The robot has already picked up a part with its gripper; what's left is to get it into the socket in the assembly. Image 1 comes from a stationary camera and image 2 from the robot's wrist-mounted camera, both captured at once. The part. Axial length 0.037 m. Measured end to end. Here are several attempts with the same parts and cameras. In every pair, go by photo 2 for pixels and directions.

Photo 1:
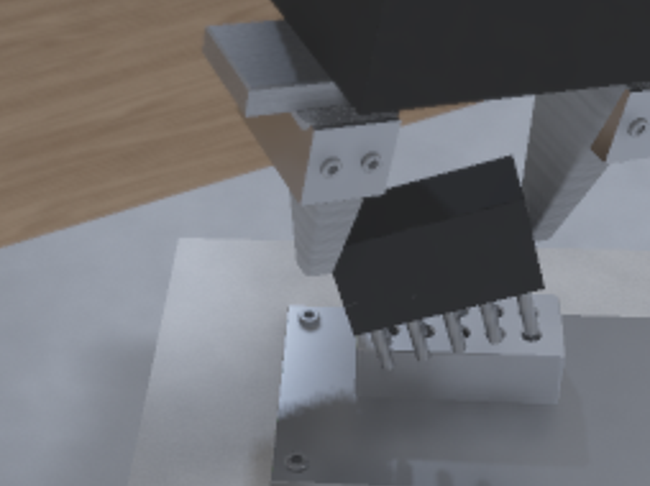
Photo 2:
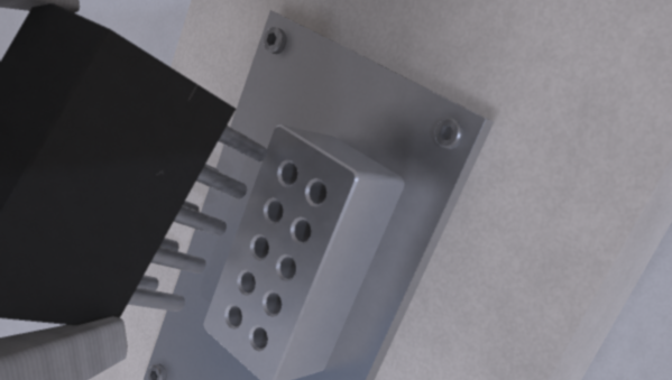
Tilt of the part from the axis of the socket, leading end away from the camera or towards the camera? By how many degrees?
Away, 8.5°
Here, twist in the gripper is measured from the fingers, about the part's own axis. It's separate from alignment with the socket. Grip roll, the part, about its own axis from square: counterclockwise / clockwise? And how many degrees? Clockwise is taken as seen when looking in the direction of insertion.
Clockwise, 23.9°
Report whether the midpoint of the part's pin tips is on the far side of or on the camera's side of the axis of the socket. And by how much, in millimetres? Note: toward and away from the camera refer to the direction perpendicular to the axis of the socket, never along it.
Far side, 10.9 mm
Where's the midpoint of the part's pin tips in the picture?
(206, 219)
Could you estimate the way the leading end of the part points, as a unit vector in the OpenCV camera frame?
[0.32, 0.22, 0.92]

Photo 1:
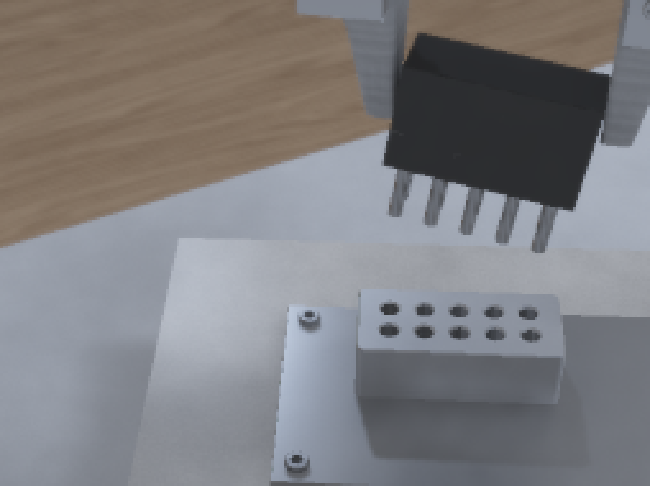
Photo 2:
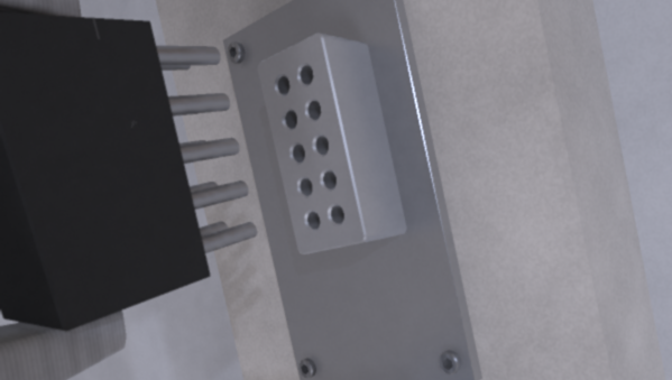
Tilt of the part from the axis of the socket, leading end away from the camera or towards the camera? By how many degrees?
Away, 3.9°
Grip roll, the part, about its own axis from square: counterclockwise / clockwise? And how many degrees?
Counterclockwise, 0.2°
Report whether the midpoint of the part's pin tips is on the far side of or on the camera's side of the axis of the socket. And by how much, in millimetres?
Camera's side, 3.7 mm
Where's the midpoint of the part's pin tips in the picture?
(219, 147)
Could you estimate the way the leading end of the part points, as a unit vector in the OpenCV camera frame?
[0.46, -0.28, 0.84]
